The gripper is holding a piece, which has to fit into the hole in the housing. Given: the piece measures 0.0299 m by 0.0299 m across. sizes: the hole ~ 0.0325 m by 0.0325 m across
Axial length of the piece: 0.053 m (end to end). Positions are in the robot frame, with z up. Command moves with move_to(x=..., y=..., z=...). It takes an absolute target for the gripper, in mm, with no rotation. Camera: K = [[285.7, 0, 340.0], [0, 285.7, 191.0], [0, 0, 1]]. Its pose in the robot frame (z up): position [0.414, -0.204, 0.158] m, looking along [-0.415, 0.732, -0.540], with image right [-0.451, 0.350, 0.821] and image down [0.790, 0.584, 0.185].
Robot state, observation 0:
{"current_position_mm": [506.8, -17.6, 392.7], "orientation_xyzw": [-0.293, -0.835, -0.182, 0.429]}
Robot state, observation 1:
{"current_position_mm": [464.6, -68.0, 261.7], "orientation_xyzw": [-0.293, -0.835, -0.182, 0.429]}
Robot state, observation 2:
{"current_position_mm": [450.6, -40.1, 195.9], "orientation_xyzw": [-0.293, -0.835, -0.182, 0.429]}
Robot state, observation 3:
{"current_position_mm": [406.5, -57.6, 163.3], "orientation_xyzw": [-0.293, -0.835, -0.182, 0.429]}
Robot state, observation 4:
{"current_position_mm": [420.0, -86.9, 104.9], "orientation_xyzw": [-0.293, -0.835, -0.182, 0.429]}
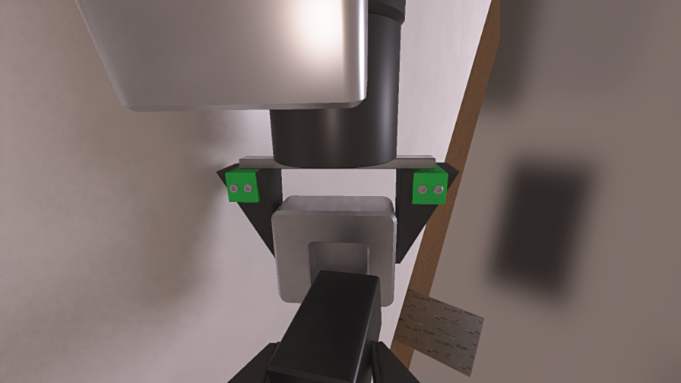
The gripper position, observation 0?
[506.8, -17.6, 392.7]
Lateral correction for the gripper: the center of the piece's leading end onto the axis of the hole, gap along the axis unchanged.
move_to(x=422.2, y=-90.7, z=97.7)
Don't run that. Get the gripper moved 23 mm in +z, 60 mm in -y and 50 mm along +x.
move_to(x=470.0, y=-146.9, z=127.9)
